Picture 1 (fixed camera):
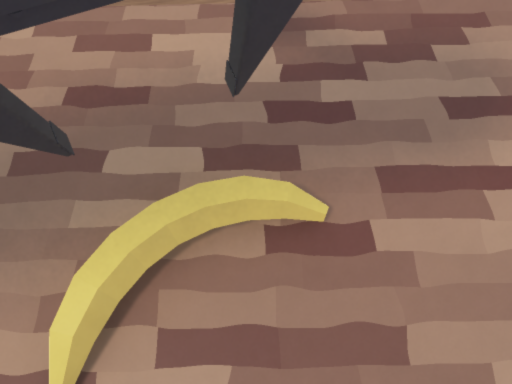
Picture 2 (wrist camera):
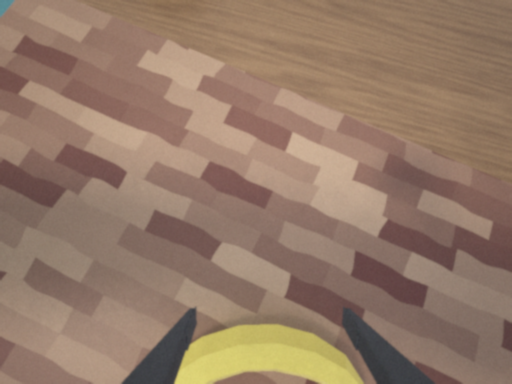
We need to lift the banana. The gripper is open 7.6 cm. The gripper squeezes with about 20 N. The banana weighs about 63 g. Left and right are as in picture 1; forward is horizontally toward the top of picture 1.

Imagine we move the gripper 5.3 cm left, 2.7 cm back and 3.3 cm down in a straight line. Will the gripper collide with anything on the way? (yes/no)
no
